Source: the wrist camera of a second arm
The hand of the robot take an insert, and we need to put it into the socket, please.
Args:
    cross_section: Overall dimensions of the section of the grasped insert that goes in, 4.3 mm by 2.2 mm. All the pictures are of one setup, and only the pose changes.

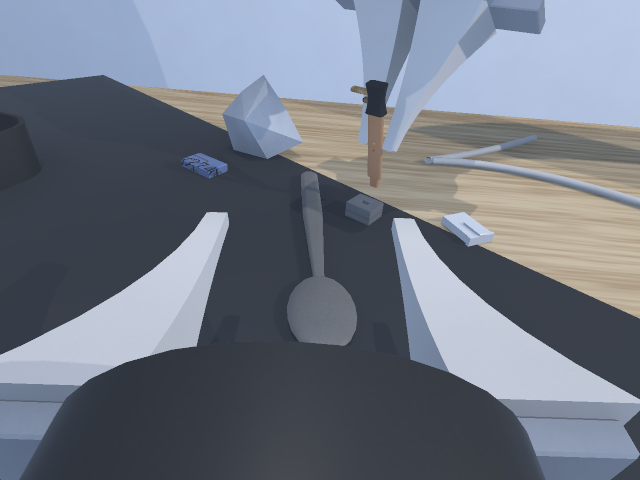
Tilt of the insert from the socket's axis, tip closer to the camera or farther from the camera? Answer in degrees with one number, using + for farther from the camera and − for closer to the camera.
11

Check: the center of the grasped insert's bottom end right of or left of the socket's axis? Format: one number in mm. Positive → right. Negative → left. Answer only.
3.7

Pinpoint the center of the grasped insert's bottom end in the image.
(374, 186)

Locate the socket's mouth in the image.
(365, 202)

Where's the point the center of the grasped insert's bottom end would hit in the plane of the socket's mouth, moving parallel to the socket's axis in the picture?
(372, 198)

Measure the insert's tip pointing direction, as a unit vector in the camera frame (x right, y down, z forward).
[0.08, 0.70, 0.71]

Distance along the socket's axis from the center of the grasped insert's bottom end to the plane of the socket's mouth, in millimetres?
8.3 mm

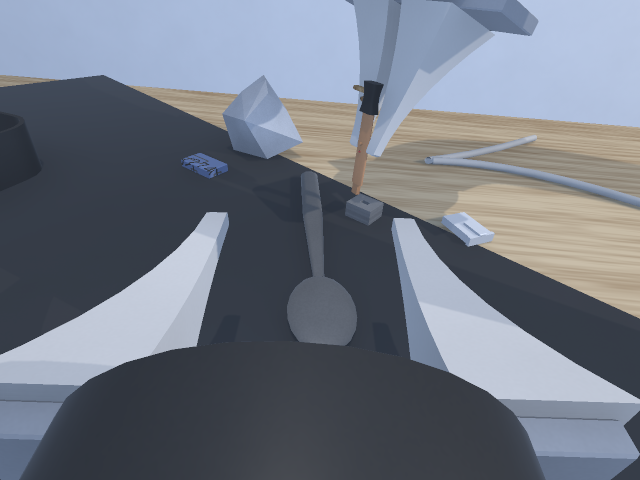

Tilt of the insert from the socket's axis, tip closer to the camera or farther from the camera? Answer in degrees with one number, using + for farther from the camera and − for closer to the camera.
-4

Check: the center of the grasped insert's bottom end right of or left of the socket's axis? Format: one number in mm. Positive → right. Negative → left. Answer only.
-6.2

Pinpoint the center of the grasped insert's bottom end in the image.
(355, 193)

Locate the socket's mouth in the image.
(365, 202)

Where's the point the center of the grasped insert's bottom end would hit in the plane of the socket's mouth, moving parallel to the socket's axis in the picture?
(354, 201)

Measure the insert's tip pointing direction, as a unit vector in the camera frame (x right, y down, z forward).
[-0.11, 0.85, 0.52]

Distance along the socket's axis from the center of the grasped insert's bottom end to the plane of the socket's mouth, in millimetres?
5.4 mm

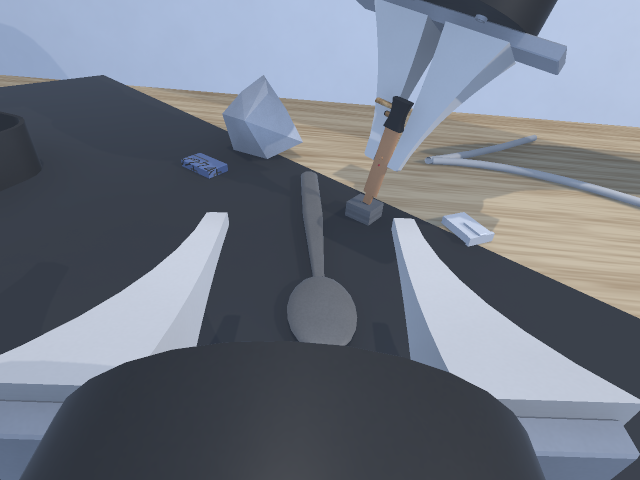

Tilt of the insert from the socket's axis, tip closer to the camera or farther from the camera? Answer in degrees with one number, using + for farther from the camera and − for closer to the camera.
0

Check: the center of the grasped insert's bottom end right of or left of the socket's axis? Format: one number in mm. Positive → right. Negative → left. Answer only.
0.9

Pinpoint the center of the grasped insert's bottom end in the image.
(366, 202)

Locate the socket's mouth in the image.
(365, 202)

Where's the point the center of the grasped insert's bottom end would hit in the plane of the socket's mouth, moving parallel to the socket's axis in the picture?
(366, 203)

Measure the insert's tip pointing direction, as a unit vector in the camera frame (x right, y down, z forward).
[-0.23, 0.78, 0.58]

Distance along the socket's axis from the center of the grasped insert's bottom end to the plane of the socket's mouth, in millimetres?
0.6 mm

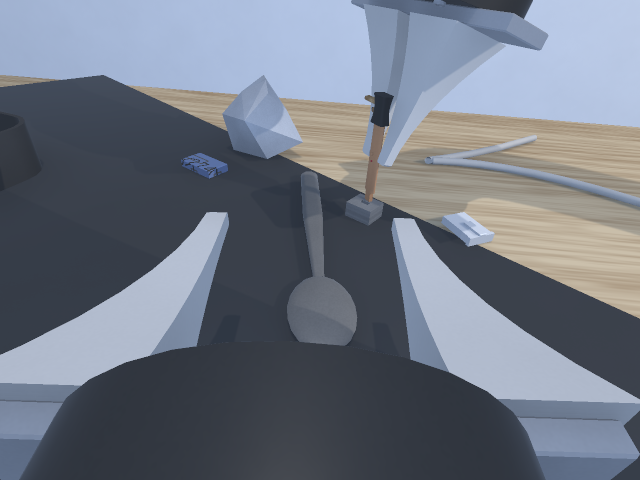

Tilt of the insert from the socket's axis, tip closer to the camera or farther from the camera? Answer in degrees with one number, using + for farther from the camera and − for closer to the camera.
0

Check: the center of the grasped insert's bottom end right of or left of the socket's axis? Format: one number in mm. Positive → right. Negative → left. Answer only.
1.6

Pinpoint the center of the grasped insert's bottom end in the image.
(368, 199)

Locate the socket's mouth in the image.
(365, 202)

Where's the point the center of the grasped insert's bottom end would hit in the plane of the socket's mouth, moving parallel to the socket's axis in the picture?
(368, 200)

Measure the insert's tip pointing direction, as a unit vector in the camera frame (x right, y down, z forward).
[-0.06, 0.82, 0.57]

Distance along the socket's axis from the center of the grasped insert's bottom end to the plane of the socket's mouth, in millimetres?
0.3 mm

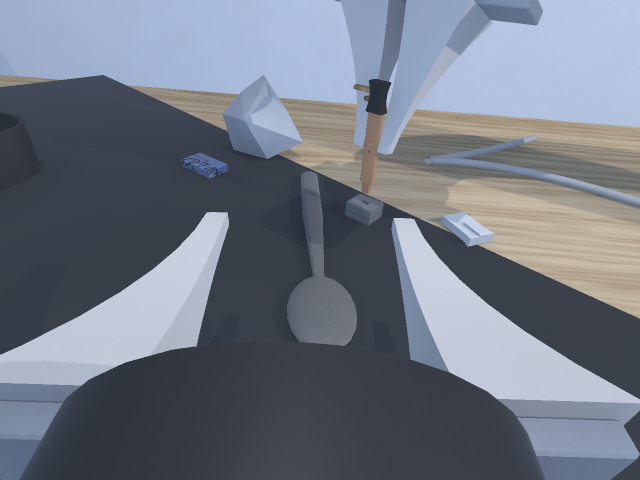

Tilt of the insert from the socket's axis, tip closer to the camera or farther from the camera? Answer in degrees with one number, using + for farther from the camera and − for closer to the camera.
1

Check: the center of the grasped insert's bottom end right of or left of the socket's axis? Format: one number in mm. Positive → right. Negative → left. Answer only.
-0.7

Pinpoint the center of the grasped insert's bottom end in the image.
(365, 192)

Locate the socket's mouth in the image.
(365, 202)

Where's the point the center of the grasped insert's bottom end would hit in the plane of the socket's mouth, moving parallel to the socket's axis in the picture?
(363, 203)

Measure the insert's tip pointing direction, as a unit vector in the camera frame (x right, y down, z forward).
[-0.05, 0.81, 0.58]

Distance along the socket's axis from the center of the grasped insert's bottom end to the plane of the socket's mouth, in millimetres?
7.0 mm

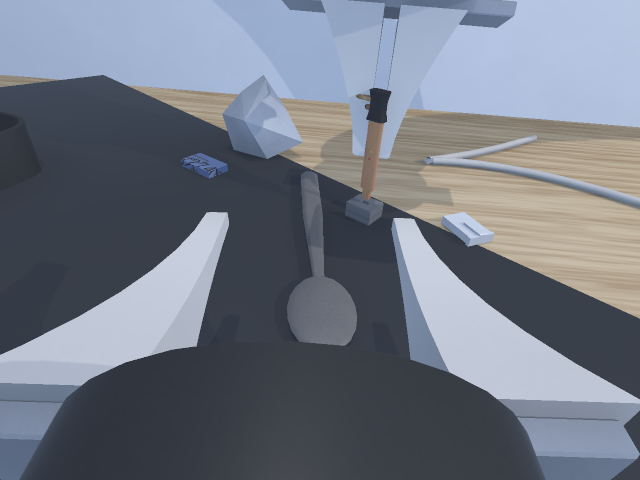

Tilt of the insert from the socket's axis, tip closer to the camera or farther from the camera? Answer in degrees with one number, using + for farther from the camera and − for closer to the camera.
0

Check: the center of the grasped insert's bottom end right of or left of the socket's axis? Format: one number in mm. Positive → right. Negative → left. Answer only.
0.0

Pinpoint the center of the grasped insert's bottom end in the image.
(365, 198)

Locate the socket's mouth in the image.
(365, 202)

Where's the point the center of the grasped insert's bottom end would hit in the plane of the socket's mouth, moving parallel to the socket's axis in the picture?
(365, 202)

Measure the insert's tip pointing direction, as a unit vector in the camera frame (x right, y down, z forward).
[-0.06, 0.82, 0.57]

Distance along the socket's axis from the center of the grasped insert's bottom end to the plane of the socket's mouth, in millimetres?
2.6 mm

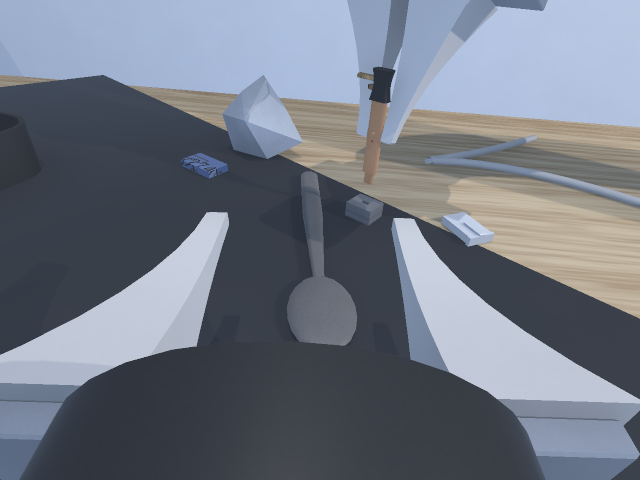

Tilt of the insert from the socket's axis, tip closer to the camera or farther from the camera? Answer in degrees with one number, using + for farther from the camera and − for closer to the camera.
0

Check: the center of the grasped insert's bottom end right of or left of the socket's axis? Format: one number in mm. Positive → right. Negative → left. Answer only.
0.0

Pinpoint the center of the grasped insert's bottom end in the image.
(367, 182)

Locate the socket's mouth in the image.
(365, 202)

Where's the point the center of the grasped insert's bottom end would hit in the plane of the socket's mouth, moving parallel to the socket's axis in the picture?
(365, 202)

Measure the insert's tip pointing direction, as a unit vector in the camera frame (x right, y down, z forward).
[-0.06, 0.82, 0.57]

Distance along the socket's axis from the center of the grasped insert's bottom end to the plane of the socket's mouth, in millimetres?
12.2 mm

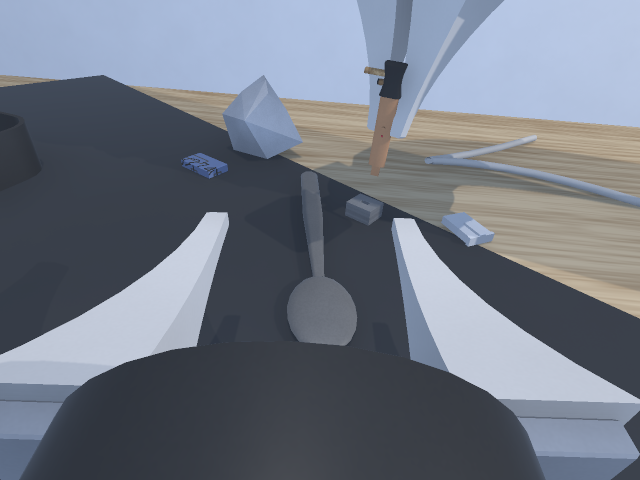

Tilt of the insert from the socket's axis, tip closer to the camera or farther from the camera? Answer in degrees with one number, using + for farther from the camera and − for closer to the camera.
9

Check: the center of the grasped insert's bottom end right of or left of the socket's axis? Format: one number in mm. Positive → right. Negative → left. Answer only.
2.9

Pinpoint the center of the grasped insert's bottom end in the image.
(374, 174)

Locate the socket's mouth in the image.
(365, 202)

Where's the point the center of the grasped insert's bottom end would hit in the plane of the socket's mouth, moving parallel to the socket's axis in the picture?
(370, 202)

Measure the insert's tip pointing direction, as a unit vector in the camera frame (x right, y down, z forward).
[-0.06, 0.71, 0.70]

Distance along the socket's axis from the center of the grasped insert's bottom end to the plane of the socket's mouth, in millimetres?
17.0 mm
